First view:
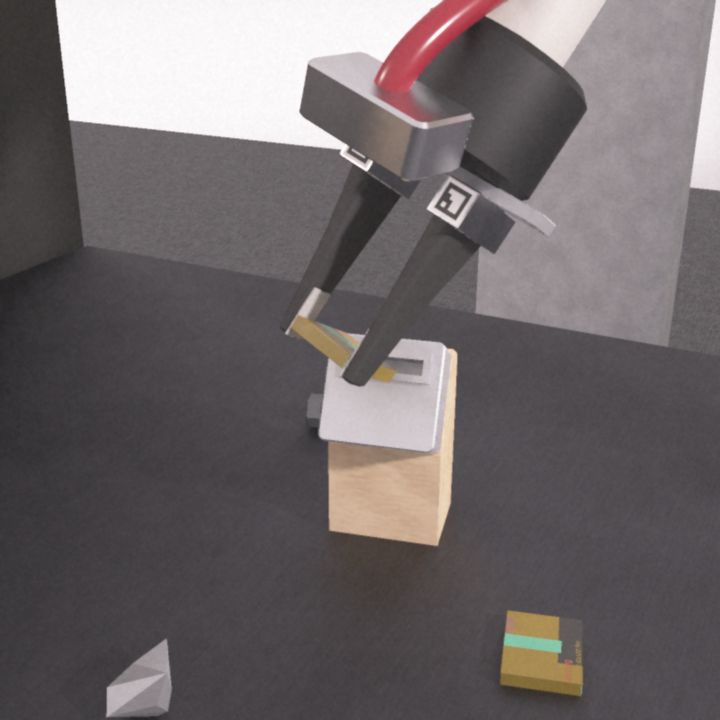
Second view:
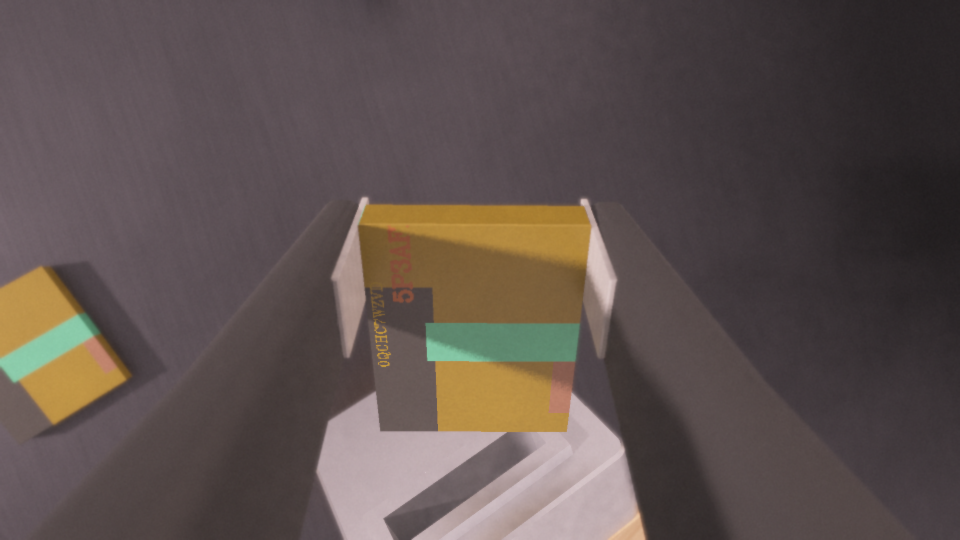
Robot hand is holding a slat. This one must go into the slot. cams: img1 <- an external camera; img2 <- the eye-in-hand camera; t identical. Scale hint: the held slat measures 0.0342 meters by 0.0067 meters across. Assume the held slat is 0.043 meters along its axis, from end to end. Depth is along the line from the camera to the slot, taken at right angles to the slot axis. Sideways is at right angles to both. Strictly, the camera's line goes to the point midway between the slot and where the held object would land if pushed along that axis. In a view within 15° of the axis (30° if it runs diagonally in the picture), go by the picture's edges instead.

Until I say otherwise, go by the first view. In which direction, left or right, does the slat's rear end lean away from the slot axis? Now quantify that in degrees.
Left, 18°
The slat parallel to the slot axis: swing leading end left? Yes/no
Yes
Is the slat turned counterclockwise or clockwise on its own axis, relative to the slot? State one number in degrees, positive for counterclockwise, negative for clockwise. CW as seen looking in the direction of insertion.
-29
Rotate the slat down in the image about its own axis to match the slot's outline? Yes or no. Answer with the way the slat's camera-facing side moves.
No
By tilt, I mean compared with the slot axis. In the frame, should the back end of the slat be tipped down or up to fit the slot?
down
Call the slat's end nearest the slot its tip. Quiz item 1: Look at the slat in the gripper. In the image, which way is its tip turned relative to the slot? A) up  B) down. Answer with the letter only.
B
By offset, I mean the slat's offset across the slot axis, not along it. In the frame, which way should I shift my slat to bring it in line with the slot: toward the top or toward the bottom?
bottom
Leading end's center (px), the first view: [367, 357]
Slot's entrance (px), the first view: [387, 364]
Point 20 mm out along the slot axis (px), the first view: [379, 359]
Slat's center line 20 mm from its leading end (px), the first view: [346, 350]
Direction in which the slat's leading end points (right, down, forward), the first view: [0.49, 0.17, 0.85]
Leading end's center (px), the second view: [473, 418]
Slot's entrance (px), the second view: [465, 480]
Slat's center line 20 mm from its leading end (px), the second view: [474, 334]
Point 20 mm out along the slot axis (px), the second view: [434, 422]
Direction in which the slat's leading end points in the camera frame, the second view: [-0.01, 0.85, 0.52]
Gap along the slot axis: 15.3 mm
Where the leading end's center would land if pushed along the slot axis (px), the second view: [494, 463]
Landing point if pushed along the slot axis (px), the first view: [373, 361]
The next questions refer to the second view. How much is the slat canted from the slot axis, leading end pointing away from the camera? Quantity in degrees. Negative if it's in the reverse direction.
-1
